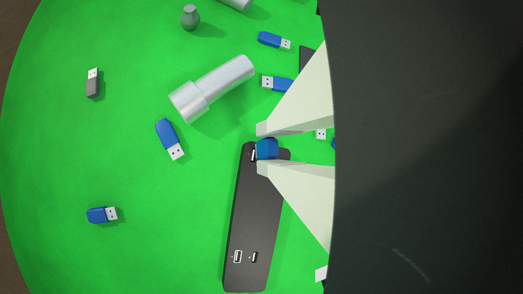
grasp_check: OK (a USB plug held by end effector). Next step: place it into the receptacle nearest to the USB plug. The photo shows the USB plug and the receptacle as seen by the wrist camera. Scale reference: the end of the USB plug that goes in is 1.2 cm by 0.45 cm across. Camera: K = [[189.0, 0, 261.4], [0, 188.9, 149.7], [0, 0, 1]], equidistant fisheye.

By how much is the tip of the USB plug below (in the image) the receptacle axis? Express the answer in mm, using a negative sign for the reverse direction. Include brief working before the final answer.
Tip at [257, 151], receptacle at [254, 155]
Gap along the axis ≈ 9.0 mm
Pushed straight in, it lands at [255, 151]
Its miss has a component of 3.7 px toward the top of the picture
Scale that way ≈ 1.14 px/mm
Offset = 3.7 / 1.14 = 3.2 mm
Final answer: -3.2
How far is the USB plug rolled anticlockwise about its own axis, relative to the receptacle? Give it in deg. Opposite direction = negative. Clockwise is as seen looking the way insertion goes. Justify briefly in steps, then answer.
Across its tip, its midline runs from [257, 143] to [258, 158]
Matched to the receptacle, that would run from [259, 144] to [256, 158]
So it's rolled about 12° anticlockwise
Final answer: 12
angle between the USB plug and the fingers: 5°
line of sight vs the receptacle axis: 15°
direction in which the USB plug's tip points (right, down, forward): [-0.29, 0.07, 0.96]
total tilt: 1°
